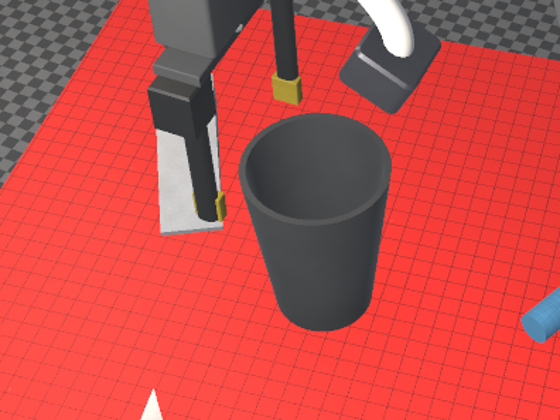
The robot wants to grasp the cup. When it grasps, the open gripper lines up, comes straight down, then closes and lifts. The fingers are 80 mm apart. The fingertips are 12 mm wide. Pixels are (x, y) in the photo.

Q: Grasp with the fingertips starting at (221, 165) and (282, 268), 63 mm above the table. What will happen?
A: A finger hits the cup on the way in.
